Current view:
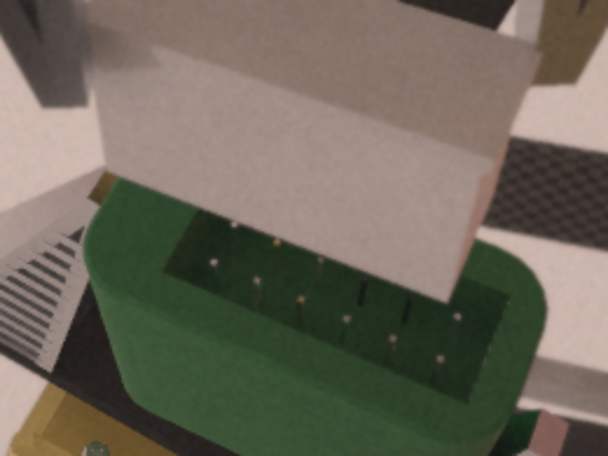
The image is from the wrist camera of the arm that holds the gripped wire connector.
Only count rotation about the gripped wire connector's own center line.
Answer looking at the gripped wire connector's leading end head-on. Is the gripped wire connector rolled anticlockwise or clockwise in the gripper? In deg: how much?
anticlockwise, 28°
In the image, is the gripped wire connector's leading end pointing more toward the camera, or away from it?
away
